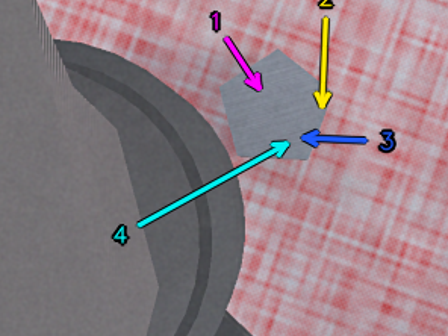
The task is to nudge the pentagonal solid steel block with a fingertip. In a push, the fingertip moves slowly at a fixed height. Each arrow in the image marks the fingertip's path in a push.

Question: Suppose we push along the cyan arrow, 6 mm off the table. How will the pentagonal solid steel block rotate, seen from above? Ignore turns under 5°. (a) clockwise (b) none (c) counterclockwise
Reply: c
